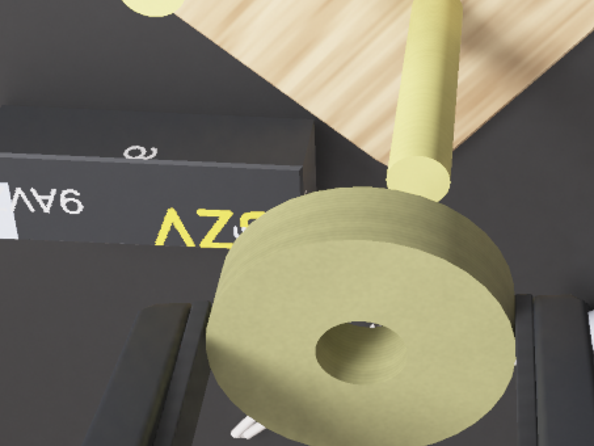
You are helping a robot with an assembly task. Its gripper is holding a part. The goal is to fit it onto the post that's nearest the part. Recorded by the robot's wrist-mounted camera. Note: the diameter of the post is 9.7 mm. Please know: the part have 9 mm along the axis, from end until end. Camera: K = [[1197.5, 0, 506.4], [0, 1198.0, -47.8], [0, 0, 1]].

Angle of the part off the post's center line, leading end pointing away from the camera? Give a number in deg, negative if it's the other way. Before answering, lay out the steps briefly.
If it were straight, the part would be seen about 45° from end-on
It's seen about 47° from end-on
Its back end leans 47 - 45 = 2° farther from the camera, so its leading end points closer to the camera
So: -2
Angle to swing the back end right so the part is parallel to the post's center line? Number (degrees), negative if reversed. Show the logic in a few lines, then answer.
Leading end at [368, 296]
10 mm back along its center line: [361, 357]
If it were straight, that would be at [359, 355]
The difference has a component of 1.8 px right
At about 8.02 px/mm, that's 1.8 / 8.02 = 0.2 mm
Its back end leans asin(0.2 / 10) = 1° that way, so its leading end points left
So: -1
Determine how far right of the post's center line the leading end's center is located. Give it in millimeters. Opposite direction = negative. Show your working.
Leading end at [368, 296], post at [418, 181]
Gap along the axis ≈ 25.2 mm
Pushed straight on, it lands at [386, 174]
Its miss has a component of 32.4 px left
Scale that way ≈ 6.63 px/mm
Offset = 32.4 / 6.63 = 4.9 mm
So: -4.9
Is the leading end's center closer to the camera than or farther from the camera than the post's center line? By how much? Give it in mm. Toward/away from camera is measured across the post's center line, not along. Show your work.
Leading end at [368, 296], post at [418, 181]
Gap along the axis ≈ 25.2 mm
Pushed straight on, it lands at [386, 174]
Its miss has a component of 3.2 px closer to the camera
Scale that way ≈ 5.21 px/mm
Offset = 3.2 / 5.21 = 0.6 mm
So: closer, 0.6 mm
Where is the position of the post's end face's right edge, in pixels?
[449, 185]
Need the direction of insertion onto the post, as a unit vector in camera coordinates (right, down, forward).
[0.01, -0.48, 0.88]
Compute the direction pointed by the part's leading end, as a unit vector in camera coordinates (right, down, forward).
[-0.01, -0.51, 0.86]
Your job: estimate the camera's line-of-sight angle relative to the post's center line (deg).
40 degrees
